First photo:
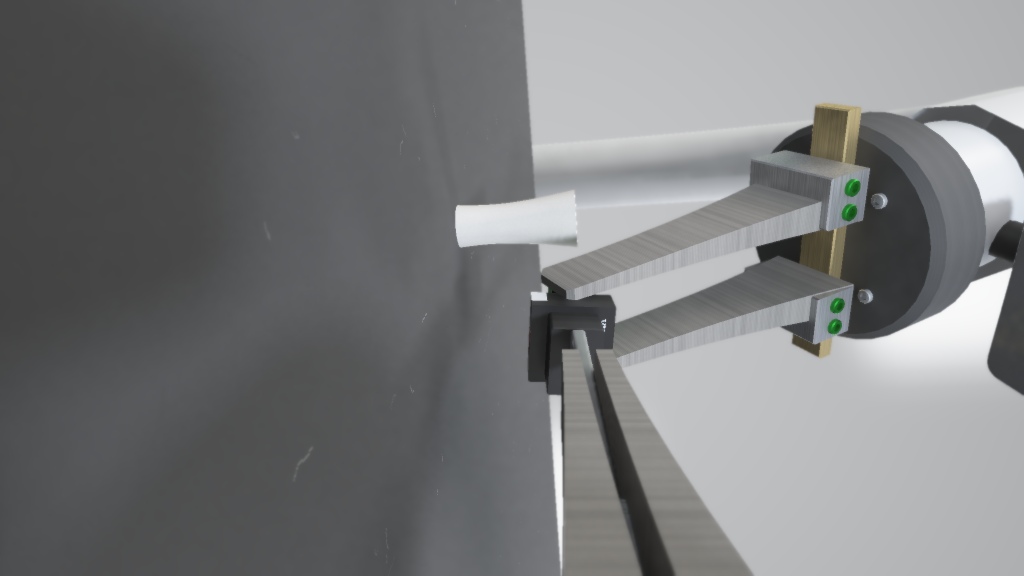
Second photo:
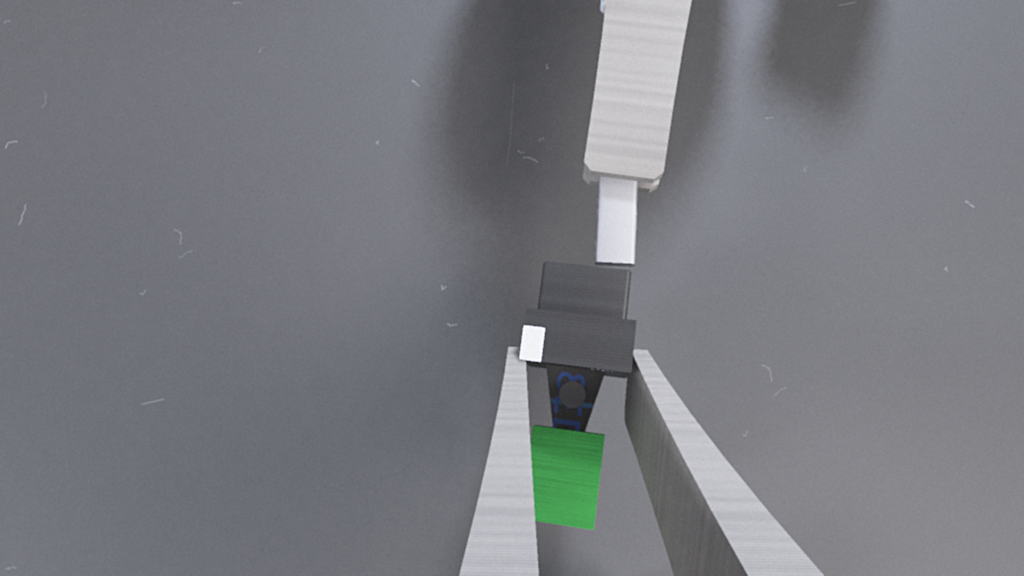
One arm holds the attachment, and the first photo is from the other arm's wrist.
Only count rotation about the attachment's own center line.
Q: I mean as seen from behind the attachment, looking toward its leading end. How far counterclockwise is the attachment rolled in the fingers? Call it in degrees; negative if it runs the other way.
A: 7.3
